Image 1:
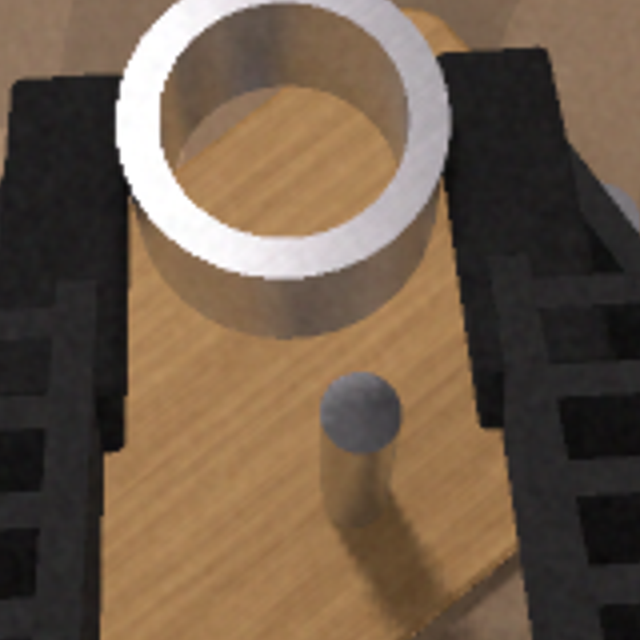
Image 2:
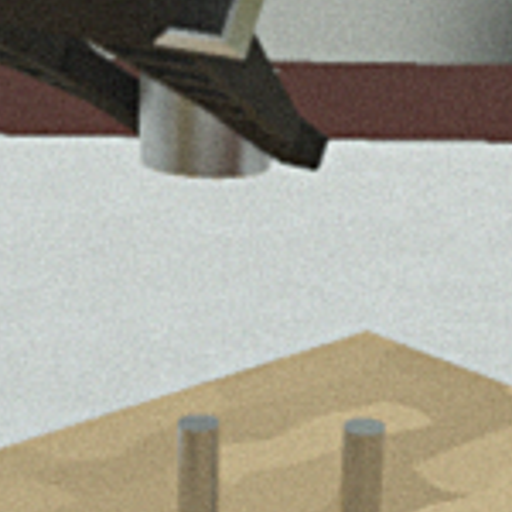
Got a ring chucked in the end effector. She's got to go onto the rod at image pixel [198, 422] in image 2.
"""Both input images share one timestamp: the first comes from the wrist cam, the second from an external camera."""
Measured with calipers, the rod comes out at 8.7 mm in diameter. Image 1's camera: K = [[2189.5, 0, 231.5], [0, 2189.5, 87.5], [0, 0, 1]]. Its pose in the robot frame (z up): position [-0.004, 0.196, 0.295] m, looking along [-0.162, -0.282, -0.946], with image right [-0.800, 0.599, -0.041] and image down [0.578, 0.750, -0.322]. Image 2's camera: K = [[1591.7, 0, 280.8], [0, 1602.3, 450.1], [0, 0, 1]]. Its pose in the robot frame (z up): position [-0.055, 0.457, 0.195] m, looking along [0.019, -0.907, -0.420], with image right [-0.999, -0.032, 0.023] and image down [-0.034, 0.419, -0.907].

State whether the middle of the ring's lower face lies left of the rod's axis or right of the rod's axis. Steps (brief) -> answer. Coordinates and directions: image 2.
Leading end at (205, 163), rod at (198, 422)
Gap along the axis ≈ 49.5 mm
Pushed straight on, it lands at (205, 398)
Its miss has a component of 6.5 px right
Scale that way ≈ 4.89 px/mm
Offset = 6.5 / 4.89 = 1.3 mm
Answer: Right
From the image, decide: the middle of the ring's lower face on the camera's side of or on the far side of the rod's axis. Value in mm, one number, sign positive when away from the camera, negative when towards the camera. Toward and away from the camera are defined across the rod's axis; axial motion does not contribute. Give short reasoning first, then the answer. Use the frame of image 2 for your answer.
Leading end at (205, 163), rod at (198, 422)
Gap along the axis ≈ 49.5 mm
Pushed straight on, it lands at (205, 398)
Its miss has a component of 23.7 px away from the camera
Scale that way ≈ 1.96 px/mm
Offset = 23.7 / 1.96 = 12.1 mm
Answer: 12.1
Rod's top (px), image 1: (361, 412)
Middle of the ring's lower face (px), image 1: (286, 193)
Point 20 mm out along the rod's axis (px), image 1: (364, 375)
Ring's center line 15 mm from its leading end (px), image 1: (283, 133)
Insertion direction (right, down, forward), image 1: [0.04, 0.32, 0.95]
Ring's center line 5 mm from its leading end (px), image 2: (206, 138)
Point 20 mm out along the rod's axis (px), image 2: (198, 328)
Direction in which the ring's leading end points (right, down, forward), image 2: [-0.05, 0.92, 0.39]
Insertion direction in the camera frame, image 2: [-0.02, 0.91, 0.42]
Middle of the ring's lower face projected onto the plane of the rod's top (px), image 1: (294, 320)
